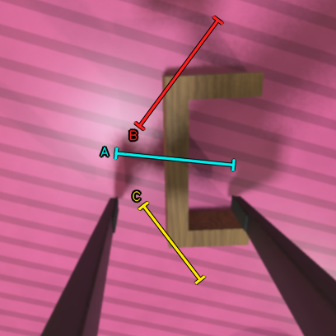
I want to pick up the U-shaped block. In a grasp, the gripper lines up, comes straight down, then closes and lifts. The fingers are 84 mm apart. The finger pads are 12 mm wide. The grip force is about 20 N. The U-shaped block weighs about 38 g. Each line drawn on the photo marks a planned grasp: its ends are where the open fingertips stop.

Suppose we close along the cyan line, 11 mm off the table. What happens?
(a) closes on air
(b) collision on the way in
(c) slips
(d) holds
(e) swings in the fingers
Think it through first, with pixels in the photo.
Open fingertips: [116, 153] and [233, 165]
Way in: clear.
The fingers overlap it by 9 mm from their tips.
Width at the pads: 16 mm
Once gripped, the pads press on it head-on.
Weight: about 38 g
Center of mass: [192, 163], 13 mm horizontally from the middle of where it's gripped
The pads can hold that.
Answer: d
